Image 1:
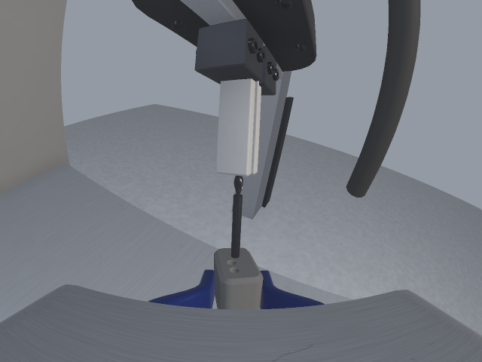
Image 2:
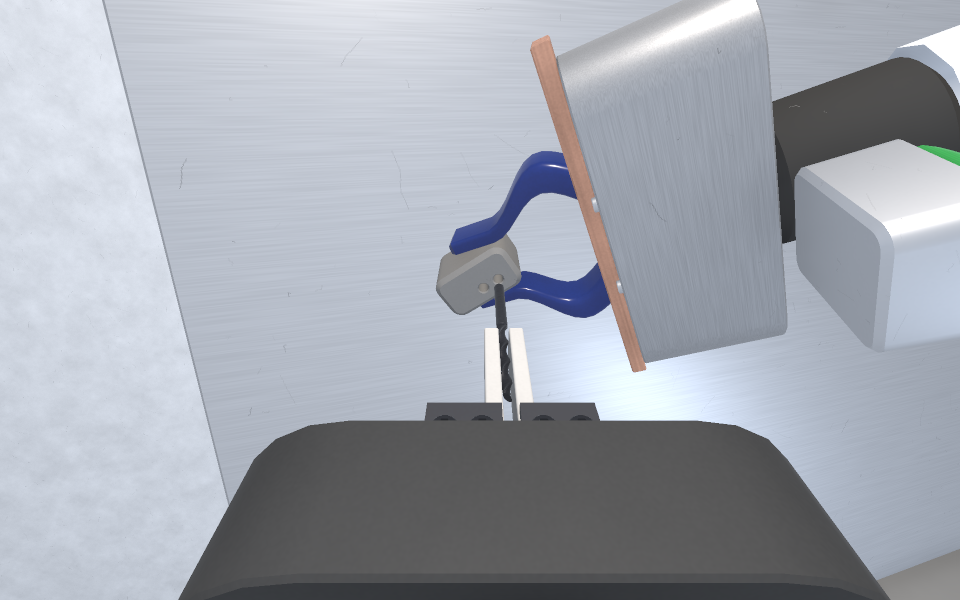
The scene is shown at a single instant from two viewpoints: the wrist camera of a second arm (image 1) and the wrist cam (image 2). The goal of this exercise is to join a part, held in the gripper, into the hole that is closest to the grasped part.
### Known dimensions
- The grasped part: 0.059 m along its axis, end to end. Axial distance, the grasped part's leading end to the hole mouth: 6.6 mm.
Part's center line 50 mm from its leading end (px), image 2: (505, 374)
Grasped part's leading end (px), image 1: (235, 256)
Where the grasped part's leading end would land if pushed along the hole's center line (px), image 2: (498, 279)
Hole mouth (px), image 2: (498, 279)
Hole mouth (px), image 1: (234, 270)
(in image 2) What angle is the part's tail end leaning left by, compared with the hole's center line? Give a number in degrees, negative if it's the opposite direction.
0
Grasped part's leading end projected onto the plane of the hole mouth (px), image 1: (234, 270)
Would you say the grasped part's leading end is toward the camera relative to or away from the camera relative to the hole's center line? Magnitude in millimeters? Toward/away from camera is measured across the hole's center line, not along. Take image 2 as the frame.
0 mm
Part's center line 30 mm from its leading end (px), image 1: (238, 185)
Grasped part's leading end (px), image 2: (498, 287)
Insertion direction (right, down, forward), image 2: [0.00, -0.50, 0.86]
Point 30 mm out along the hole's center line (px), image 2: (501, 321)
